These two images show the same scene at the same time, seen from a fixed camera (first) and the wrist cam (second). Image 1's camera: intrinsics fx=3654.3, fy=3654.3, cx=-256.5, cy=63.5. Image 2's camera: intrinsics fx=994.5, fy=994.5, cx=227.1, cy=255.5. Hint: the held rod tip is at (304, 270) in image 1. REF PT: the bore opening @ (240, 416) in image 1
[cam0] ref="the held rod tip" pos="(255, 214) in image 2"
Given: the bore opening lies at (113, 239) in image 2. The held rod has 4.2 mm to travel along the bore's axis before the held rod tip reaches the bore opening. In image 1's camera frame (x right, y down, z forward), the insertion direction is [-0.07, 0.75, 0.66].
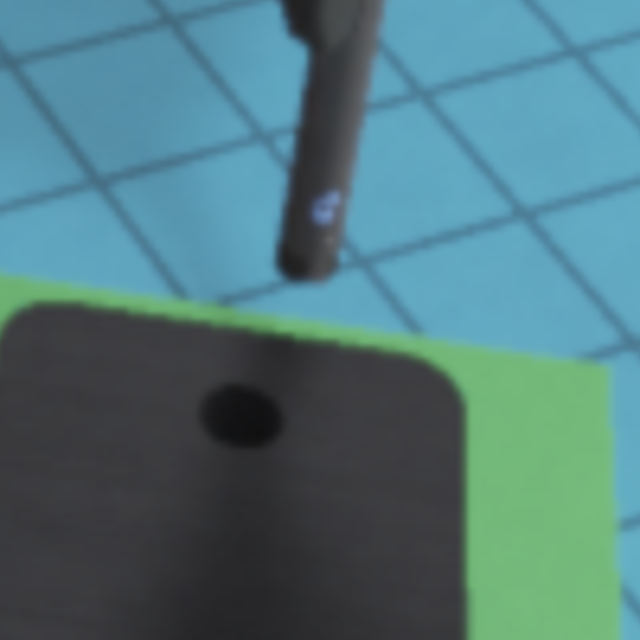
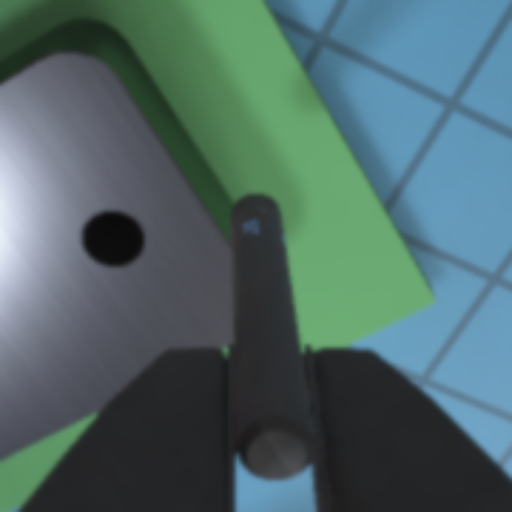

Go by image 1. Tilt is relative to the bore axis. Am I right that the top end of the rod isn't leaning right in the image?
Yes
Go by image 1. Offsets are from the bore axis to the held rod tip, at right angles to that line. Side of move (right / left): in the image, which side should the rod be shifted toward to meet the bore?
Left
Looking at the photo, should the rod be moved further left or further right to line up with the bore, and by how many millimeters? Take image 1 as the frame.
Further left, 3.7 mm
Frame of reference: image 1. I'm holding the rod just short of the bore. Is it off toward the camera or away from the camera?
It's off away from the camera.
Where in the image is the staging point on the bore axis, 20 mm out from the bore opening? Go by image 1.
(265, 307)
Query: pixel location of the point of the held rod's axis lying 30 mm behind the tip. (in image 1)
(334, 98)
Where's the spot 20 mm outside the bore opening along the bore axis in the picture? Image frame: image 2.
(100, 297)
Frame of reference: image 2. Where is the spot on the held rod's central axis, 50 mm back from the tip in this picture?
(269, 371)
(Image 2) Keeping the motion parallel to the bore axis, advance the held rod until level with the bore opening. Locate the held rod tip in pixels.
(255, 203)
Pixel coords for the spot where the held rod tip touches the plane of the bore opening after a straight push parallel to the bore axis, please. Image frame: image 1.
(298, 292)
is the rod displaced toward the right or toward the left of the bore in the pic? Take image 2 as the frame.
toward the right
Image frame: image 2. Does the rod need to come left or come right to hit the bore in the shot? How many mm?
Left, 23.8 mm
